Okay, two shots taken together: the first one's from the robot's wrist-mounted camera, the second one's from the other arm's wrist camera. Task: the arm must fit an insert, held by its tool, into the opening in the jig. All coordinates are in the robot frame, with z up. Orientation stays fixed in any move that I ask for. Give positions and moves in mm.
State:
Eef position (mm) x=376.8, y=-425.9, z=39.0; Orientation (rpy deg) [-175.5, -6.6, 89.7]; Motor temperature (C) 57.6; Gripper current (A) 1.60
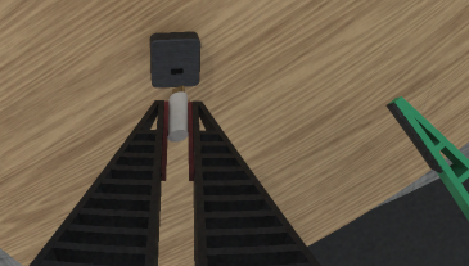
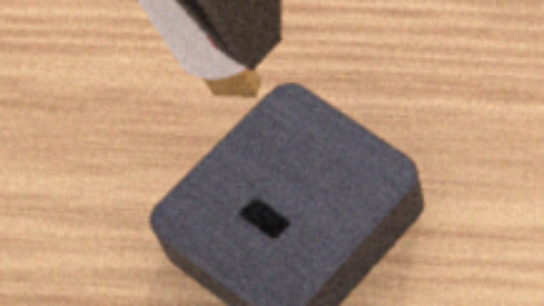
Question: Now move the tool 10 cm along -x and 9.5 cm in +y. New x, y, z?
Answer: x=276.8, y=-330.9, z=39.0
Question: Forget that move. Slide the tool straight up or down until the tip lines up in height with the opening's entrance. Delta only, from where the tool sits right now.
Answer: x=0.0, y=0.0, z=-20.1
